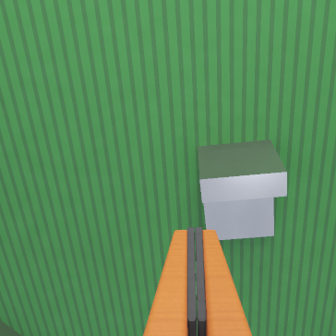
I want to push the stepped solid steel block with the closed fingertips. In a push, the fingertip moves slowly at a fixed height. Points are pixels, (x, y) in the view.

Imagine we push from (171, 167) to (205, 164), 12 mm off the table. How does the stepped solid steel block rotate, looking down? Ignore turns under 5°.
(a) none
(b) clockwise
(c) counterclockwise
b
